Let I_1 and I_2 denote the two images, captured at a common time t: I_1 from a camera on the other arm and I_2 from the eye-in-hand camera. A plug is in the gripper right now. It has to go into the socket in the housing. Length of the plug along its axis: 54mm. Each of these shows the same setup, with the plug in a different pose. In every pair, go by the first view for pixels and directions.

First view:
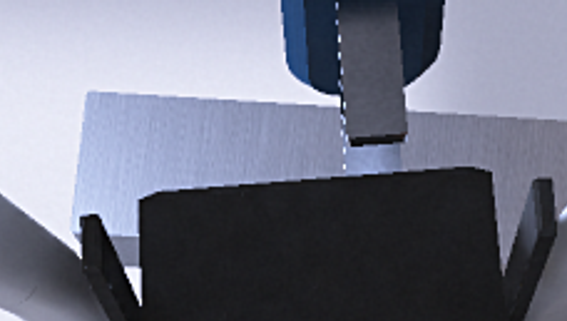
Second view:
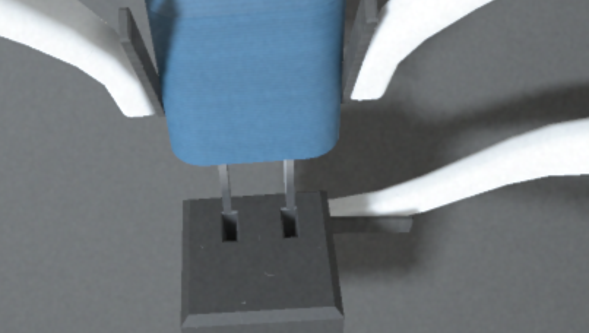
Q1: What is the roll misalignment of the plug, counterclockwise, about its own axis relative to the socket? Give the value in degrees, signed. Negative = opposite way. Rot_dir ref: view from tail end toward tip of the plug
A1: 0
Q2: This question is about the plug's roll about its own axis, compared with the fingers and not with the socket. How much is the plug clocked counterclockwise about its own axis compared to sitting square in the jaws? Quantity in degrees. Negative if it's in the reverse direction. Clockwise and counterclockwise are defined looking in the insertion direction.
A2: 0
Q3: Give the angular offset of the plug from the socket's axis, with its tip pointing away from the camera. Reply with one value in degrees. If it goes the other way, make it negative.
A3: 0

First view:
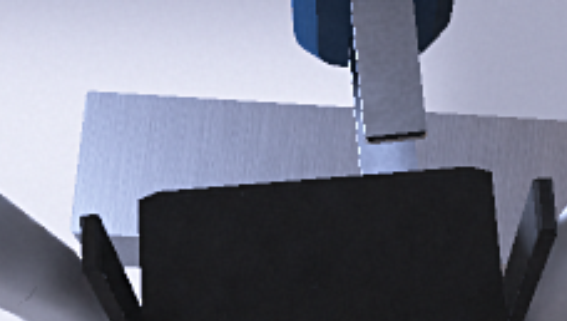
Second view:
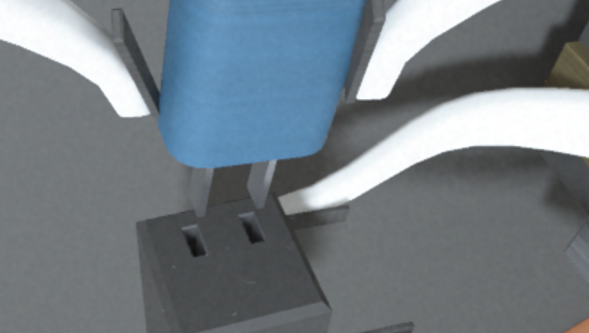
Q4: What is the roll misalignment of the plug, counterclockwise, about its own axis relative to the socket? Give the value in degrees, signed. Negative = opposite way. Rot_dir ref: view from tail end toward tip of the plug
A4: 0
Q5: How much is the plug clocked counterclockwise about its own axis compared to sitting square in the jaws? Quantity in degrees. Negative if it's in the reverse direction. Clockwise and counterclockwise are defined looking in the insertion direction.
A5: 17
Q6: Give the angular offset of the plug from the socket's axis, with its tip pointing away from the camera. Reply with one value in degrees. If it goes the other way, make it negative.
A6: 7

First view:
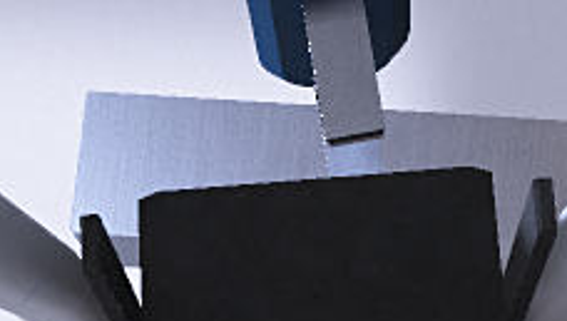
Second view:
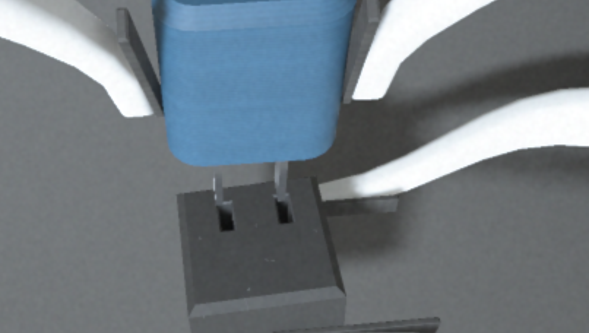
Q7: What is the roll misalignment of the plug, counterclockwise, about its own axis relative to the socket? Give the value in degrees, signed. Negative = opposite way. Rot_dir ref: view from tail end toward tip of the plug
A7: -2
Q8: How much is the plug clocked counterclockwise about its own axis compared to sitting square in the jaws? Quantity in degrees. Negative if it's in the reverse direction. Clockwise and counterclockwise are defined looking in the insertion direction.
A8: 2
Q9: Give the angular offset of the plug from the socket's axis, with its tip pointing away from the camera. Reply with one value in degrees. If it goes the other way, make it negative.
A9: 3

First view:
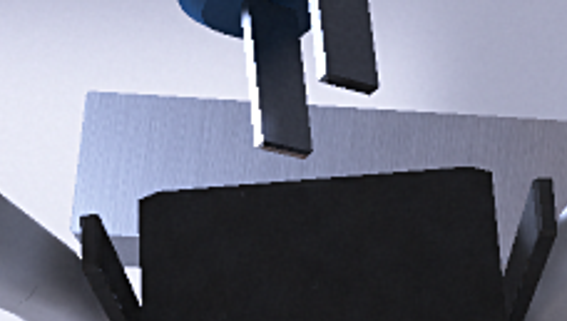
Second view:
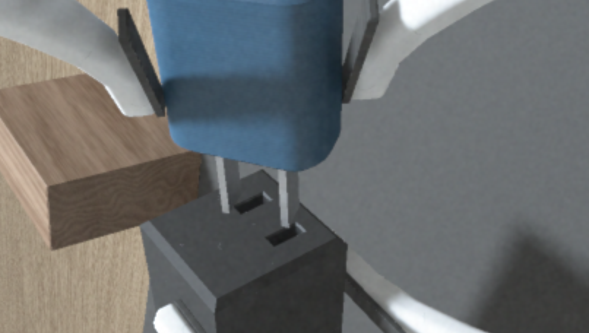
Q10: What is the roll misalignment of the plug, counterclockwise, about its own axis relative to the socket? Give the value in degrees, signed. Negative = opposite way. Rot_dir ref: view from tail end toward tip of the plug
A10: 34
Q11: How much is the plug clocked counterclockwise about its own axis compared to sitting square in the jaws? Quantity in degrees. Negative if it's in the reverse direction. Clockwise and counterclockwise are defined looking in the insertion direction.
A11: -25
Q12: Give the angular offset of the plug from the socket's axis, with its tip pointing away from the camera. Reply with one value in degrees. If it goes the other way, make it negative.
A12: 0

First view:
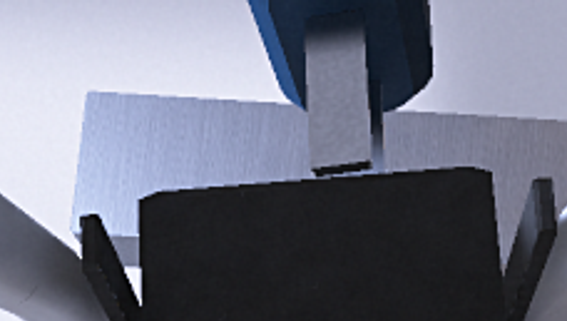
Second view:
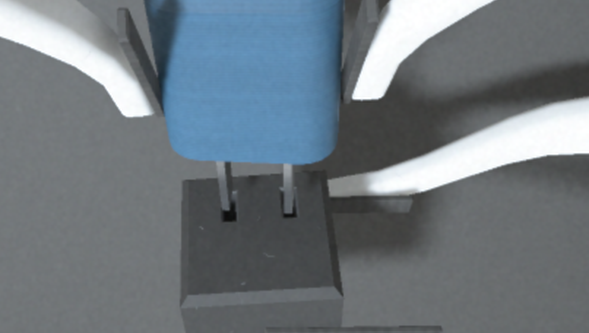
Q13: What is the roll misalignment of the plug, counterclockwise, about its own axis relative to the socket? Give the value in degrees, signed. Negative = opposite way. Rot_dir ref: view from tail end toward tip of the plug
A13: -9
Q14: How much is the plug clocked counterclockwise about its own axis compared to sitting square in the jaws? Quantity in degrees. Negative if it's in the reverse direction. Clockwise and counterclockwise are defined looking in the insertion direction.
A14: -9
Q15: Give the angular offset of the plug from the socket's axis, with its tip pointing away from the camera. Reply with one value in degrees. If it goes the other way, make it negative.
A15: 0
